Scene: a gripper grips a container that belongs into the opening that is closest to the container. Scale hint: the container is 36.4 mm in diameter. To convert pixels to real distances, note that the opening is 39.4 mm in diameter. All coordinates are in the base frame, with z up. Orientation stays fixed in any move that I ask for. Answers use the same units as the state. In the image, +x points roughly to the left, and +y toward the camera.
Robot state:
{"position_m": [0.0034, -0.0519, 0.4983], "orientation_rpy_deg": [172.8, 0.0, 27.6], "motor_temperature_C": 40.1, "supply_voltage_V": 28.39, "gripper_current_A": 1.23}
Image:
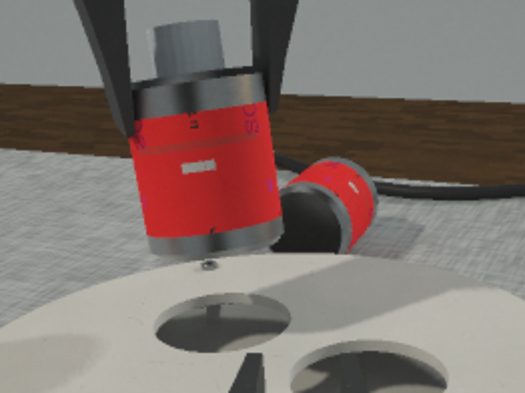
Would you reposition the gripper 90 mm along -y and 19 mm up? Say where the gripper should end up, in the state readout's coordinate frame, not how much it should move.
[0.0034, -0.1419, 0.5173]
